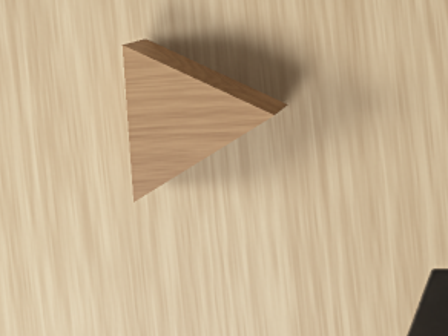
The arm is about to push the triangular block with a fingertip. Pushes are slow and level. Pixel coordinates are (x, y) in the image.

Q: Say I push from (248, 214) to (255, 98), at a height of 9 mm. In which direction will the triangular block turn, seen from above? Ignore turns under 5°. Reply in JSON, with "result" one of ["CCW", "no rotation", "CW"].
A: {"result": "CCW"}

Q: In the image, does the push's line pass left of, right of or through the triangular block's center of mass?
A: Right of it

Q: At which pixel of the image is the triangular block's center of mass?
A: (187, 115)
